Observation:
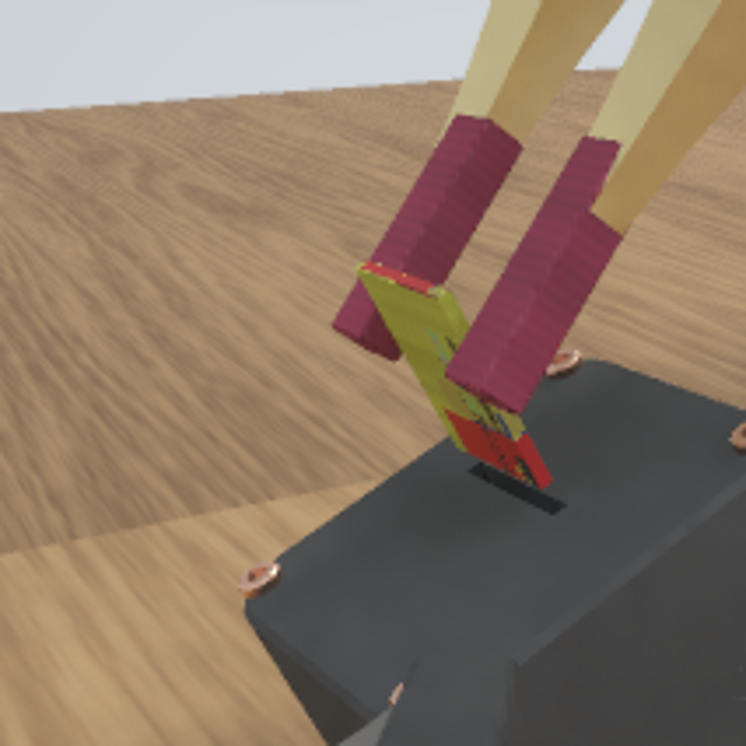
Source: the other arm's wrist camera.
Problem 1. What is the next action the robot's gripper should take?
It's lined up and straight, so push it straight in.
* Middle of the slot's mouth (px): [515, 487]
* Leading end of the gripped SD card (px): [503, 464]
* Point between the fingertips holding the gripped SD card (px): [418, 369]
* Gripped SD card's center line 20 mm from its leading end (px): [440, 350]
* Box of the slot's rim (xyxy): [466, 461, 567, 515]
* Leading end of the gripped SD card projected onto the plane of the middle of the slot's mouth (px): [515, 487]
